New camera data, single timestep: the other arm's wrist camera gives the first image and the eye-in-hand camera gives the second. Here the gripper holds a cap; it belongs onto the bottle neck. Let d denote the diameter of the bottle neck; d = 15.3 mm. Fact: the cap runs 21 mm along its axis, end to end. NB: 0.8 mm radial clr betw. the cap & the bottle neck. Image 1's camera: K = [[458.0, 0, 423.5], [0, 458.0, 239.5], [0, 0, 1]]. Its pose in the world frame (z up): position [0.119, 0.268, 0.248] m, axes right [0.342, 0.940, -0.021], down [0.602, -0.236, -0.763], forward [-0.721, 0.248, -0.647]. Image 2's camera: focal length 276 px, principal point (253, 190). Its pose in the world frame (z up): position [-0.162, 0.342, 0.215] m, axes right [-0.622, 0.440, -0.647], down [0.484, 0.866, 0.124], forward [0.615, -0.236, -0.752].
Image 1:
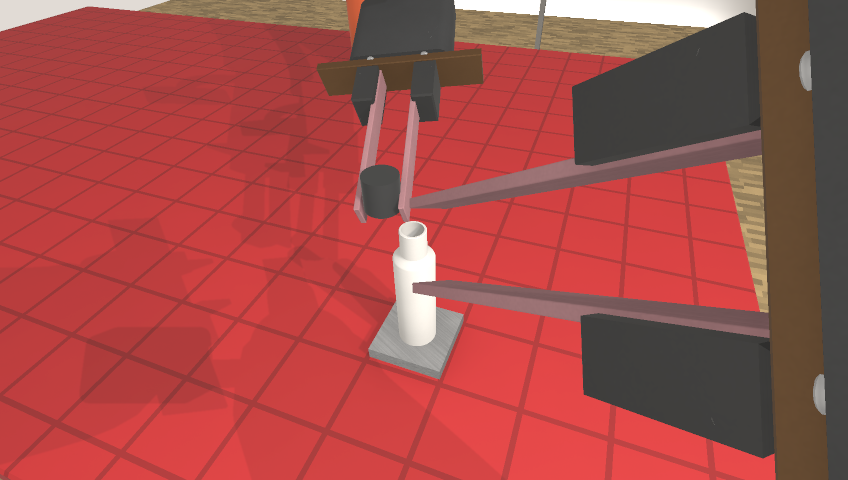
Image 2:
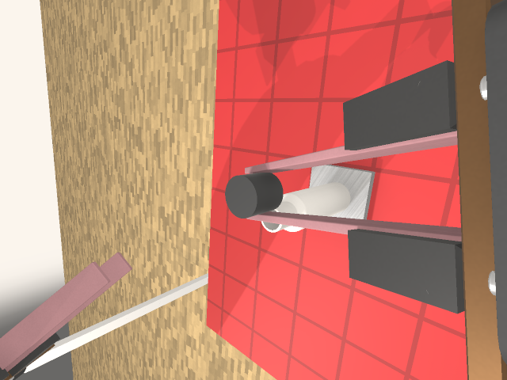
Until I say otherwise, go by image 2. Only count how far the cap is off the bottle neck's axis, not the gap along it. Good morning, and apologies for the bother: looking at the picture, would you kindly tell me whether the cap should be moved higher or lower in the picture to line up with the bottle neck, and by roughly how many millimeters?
Lower, by 15.0 mm

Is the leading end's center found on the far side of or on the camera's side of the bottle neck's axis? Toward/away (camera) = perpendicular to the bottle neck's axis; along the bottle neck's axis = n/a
camera's side

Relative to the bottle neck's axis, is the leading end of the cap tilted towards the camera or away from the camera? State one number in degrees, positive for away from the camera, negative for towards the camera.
0
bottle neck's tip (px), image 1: (412, 229)
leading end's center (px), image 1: (383, 207)
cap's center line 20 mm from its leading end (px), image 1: (379, 176)
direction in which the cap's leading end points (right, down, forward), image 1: [0.02, 0.76, 0.65]
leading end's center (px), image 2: (267, 191)
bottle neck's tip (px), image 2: (270, 219)
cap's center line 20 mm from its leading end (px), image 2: (241, 196)
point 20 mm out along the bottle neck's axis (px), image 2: (247, 227)
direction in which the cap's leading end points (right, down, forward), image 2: [0.65, -0.12, 0.75]
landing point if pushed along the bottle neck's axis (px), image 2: (277, 189)
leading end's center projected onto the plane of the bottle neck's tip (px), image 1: (384, 220)

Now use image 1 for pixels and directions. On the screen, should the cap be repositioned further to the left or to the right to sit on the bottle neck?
It should be repositioned further to the right.
